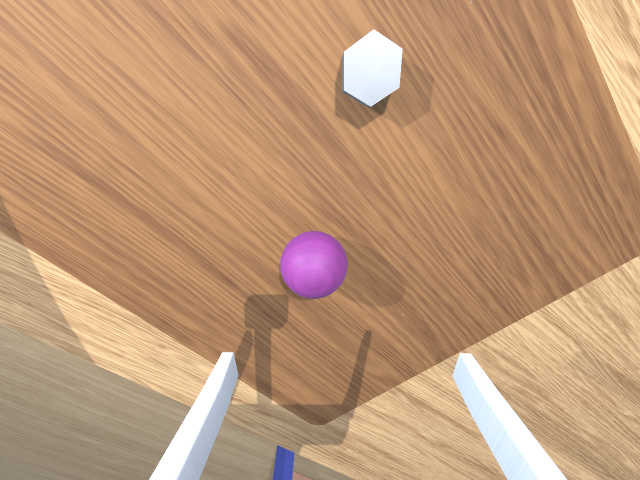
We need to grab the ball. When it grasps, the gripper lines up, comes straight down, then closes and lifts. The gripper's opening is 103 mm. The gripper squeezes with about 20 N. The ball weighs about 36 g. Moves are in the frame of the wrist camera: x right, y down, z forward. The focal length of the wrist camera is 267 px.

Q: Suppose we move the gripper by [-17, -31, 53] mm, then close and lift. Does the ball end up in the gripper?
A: No.

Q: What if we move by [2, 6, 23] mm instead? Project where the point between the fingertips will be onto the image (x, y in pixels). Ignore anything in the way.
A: [344, 356]

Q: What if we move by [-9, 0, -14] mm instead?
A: [326, 379]

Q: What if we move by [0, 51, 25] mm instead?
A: [341, 434]

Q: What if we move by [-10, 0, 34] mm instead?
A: [322, 338]

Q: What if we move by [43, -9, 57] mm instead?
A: [400, 311]

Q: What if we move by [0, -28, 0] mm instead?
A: [345, 304]

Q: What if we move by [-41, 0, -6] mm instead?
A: [255, 370]

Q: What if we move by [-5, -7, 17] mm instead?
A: [333, 336]
